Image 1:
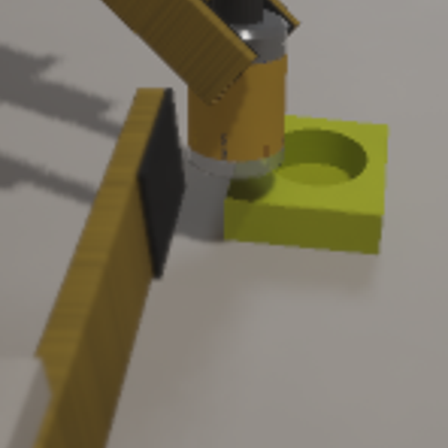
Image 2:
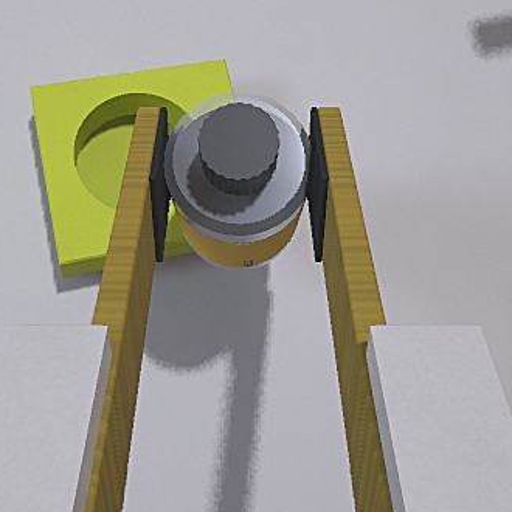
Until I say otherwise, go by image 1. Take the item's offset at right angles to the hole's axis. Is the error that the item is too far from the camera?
No
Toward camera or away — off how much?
18.7 mm toward the camera.
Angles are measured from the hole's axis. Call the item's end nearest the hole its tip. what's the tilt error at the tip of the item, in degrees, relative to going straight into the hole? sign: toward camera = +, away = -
+9°
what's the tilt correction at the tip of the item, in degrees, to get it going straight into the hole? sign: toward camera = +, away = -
-9°
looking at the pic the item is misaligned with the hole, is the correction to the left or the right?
to the right
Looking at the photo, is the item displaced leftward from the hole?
Yes
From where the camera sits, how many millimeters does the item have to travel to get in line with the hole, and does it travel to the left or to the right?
27.2 mm, to the right
